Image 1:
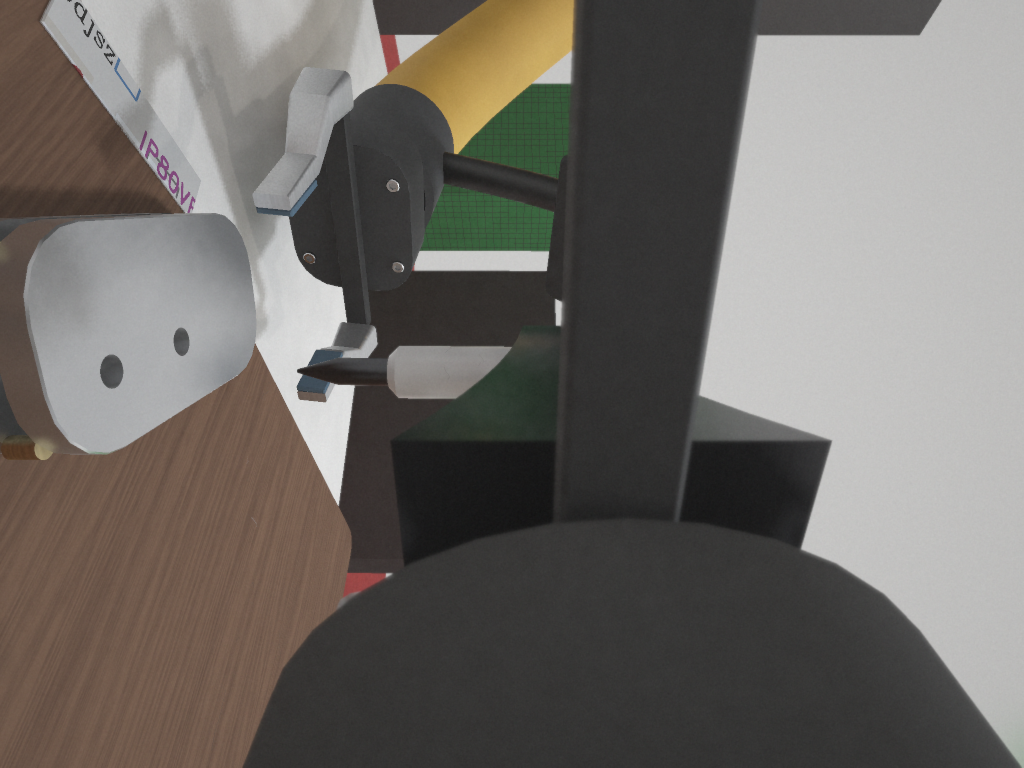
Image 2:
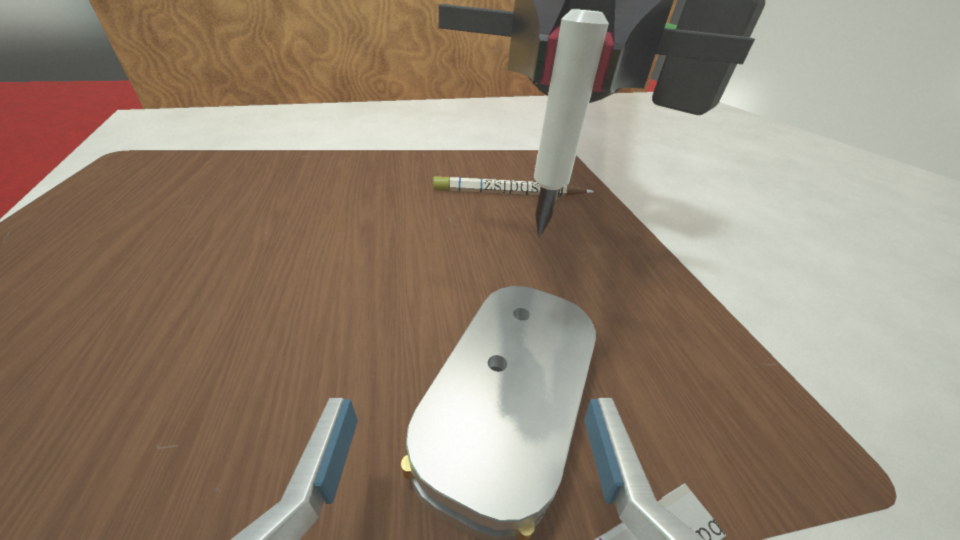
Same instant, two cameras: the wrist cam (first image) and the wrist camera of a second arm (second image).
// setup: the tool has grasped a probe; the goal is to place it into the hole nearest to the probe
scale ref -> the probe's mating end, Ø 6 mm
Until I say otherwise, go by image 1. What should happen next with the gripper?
It's lined up and straight, so guide it straight in.
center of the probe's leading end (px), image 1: (297, 370)
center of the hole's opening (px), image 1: (112, 371)
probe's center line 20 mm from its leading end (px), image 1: (390, 371)
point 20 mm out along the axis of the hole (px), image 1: (204, 371)
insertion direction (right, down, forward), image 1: [-1.00, 0.00, 0.00]
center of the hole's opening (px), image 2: (521, 314)
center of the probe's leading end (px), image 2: (539, 236)
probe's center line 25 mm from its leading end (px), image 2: (553, 170)
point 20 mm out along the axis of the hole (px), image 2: (529, 279)
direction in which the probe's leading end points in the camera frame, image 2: [-0.07, 0.77, 0.63]
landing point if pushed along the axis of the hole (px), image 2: (522, 314)
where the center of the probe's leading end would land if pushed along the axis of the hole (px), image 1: (111, 370)
